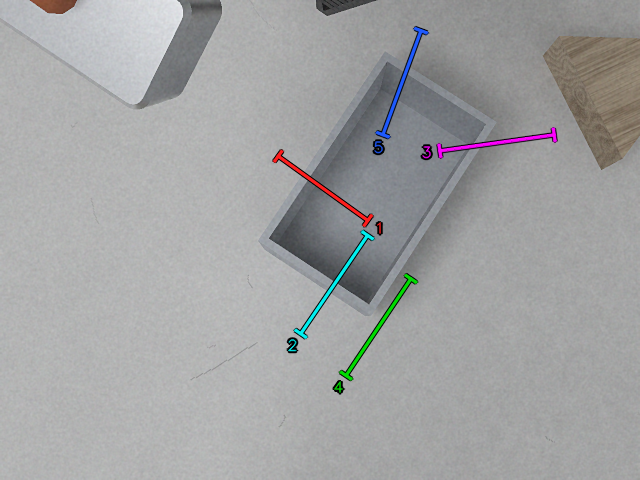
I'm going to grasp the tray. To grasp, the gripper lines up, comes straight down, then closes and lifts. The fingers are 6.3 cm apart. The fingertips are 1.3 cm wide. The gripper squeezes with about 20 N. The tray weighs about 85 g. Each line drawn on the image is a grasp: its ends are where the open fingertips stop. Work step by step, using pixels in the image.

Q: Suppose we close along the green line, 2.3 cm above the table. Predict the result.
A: Open fingertips: [346, 375] and [410, 278]
Way in: a finger hits the tray at [405, 262].
Answer: A finger hits the tray on the way in.
